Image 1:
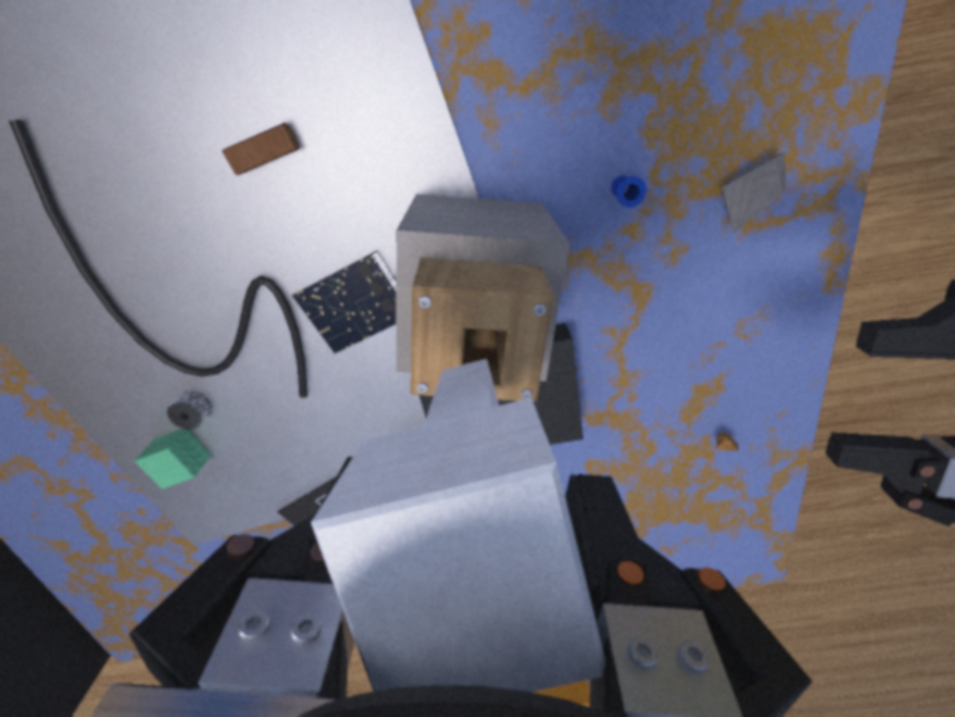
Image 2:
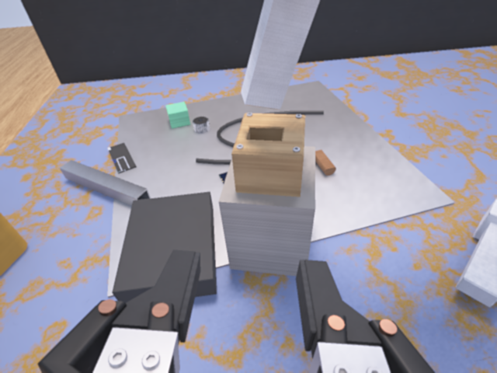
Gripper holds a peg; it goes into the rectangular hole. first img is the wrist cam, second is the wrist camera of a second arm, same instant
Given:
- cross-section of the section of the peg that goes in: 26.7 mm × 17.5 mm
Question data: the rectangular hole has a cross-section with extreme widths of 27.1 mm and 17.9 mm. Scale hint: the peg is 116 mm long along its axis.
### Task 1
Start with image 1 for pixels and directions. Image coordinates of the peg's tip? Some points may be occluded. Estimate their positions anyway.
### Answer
[473, 396]
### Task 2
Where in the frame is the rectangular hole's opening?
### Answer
[483, 359]
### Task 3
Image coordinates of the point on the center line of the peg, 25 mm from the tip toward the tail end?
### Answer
[472, 416]
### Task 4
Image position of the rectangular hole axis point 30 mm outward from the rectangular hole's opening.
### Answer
[485, 397]
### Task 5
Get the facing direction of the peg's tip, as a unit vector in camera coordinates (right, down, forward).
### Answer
[0.00, -0.20, 0.98]
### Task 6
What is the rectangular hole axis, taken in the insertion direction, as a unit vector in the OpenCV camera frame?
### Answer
[-0.02, -0.48, 0.88]
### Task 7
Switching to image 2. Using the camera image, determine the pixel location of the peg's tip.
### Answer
[259, 102]
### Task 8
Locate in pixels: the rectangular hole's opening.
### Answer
[264, 133]
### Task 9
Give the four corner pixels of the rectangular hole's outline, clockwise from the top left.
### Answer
[249, 126], [283, 127], [281, 140], [245, 138]
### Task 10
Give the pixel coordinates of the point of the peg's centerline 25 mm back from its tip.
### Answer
[270, 69]
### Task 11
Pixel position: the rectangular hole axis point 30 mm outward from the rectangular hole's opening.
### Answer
[264, 96]
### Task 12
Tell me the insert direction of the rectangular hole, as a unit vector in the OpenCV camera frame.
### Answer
[0.05, 0.74, 0.68]
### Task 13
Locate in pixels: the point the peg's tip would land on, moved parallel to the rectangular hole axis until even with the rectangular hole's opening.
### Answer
[260, 129]
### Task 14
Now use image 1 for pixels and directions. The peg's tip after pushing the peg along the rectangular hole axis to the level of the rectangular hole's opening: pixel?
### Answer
[473, 366]
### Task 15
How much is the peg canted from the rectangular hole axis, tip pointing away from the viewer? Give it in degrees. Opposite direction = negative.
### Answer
17
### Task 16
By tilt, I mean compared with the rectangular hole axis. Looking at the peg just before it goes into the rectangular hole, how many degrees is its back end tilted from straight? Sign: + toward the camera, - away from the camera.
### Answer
+17°
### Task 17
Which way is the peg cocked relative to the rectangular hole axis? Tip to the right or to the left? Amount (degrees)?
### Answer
0 degrees
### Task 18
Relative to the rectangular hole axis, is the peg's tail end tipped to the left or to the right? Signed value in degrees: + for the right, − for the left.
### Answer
0
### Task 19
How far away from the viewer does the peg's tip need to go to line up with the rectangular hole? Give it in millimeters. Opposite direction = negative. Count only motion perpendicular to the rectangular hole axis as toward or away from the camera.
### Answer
-3.4
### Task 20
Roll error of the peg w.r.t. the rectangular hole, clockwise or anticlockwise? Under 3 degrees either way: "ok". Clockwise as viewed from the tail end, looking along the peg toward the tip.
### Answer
anticlockwise
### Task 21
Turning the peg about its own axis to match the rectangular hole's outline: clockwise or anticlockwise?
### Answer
clockwise
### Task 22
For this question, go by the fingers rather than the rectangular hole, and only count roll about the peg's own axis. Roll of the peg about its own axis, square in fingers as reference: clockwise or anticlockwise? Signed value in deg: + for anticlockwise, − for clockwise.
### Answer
19
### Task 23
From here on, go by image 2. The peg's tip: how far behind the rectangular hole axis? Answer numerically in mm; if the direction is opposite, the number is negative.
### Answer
4.8
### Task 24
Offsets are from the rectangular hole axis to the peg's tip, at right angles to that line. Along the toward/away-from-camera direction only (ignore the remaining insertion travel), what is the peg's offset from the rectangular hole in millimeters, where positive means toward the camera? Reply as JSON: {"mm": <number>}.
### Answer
{"mm": -4.8}
